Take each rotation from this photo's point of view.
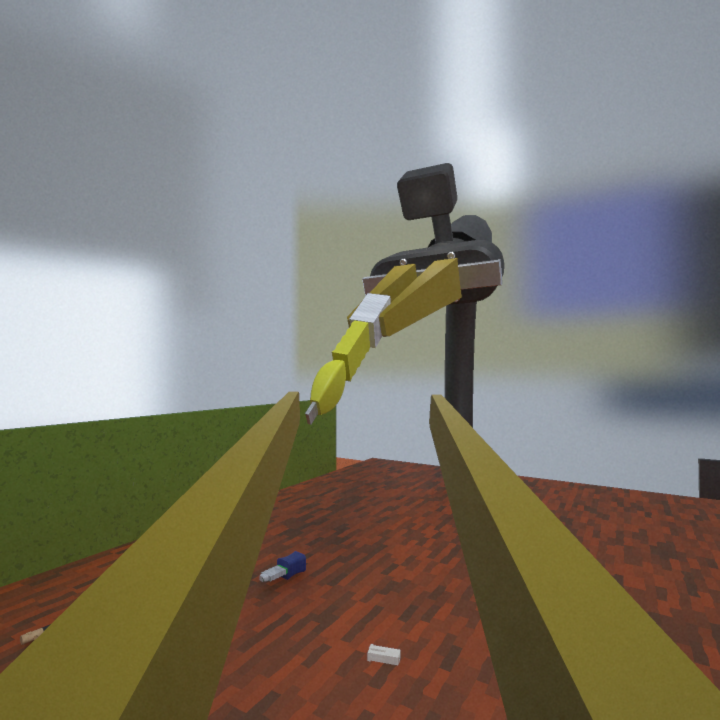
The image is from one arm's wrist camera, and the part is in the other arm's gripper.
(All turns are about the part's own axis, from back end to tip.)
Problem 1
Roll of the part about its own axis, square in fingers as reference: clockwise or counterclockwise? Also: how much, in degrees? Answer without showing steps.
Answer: Clockwise, 13 degrees
